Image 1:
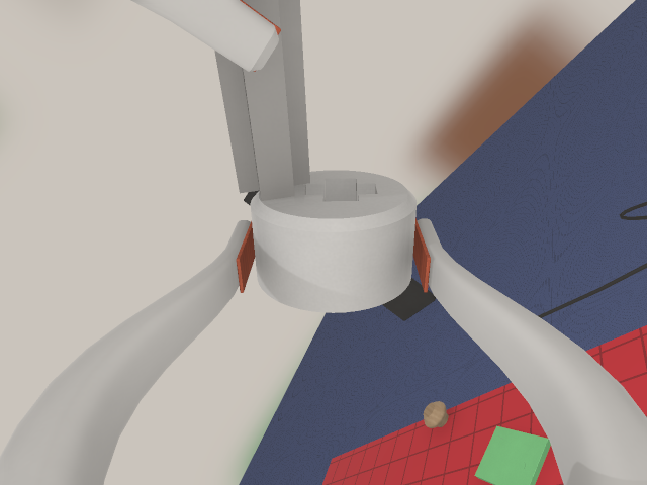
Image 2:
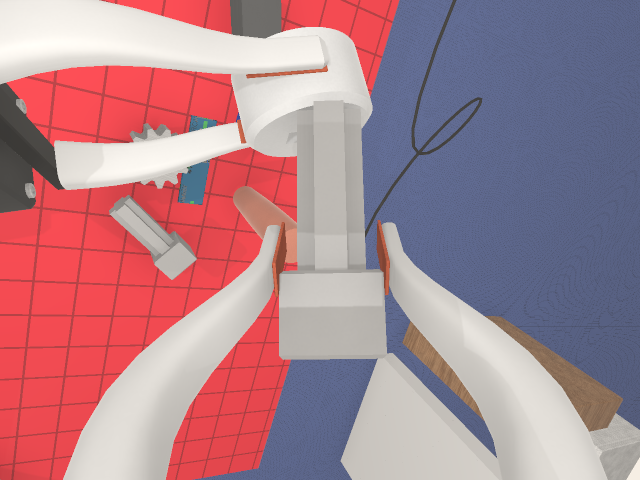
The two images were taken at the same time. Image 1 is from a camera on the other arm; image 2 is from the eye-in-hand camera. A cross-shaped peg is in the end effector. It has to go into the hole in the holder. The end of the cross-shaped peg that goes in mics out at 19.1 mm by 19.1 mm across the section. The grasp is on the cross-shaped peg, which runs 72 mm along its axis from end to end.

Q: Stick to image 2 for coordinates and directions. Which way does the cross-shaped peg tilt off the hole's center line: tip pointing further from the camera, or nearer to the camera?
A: Further

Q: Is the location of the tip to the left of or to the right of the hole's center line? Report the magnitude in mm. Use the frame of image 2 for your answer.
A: Right, 6.2 mm

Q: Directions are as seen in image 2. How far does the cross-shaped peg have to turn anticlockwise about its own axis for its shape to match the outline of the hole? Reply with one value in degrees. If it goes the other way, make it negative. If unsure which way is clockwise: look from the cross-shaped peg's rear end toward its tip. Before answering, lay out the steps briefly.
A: Across its tip, its midline runs from (298, 117) to (359, 115)
Matched to the hole, that would run from (298, 113) to (358, 119)
So it's rolled about 14° anticlockwise
So: -14

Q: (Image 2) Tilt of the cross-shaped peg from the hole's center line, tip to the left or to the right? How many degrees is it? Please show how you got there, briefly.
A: Tip at (329, 116)
50 mm back along its center line: (331, 277)
If it were straight, that would be at (372, 272)
The difference has a component of 39.7 px to the left
At about 3.47 px/mm, that's 39.7 / 3.47 = 11.4 mm
Its rear end leans asin(11.4 / 50) = 13° that way, so its tip points to the right
So: Right, 13°

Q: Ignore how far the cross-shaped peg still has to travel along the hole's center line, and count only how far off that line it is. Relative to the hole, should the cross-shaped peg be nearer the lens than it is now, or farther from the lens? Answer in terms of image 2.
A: Farther

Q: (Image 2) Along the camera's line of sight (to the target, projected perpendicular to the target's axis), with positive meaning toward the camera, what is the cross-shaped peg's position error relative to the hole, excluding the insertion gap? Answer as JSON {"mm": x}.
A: {"mm": 17.3}
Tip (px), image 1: (273, 179)
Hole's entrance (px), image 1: (340, 189)
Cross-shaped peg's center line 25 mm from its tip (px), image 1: (262, 89)
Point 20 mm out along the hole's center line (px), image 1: (340, 114)
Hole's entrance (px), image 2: (314, 134)
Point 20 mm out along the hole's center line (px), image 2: (328, 188)
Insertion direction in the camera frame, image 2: [-0.25, -0.96, 0.16]
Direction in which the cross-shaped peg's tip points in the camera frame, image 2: [-0.01, -0.98, 0.22]
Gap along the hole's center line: 2.7 mm
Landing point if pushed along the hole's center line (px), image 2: (326, 108)
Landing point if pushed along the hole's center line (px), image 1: (273, 189)
